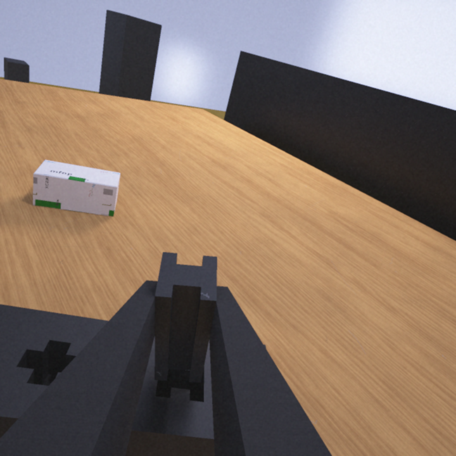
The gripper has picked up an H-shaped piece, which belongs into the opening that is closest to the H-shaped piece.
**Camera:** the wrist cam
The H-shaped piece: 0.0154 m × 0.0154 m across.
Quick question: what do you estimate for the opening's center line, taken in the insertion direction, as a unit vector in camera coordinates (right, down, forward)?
[-0.25, 0.87, 0.43]
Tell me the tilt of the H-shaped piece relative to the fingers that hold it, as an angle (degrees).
57
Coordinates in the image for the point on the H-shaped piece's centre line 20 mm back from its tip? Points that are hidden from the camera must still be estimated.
(183, 327)
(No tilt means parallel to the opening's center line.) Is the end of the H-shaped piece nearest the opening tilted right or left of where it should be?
right
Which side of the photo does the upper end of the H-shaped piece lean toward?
The left.
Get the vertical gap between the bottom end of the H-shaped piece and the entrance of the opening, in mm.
6
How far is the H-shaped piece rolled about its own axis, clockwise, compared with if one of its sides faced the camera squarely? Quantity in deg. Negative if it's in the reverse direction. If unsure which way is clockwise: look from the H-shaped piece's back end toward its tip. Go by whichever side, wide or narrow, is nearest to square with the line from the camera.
0
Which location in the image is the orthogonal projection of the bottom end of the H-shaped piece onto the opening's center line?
(184, 367)
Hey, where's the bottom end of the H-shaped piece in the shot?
(180, 359)
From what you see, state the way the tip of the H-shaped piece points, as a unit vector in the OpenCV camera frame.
[-0.14, 0.74, 0.66]
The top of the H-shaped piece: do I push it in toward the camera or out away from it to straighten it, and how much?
Out away from the camera, 16 degrees
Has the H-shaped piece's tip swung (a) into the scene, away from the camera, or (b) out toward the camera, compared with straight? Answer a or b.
a
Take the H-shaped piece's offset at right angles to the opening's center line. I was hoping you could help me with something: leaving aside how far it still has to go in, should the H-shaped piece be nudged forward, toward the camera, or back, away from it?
forward
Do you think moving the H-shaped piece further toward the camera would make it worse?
No
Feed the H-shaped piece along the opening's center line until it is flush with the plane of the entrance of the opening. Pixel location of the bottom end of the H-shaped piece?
(176, 371)
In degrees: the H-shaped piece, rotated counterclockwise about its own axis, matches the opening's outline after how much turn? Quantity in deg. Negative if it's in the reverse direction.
0
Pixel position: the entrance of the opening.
(181, 378)
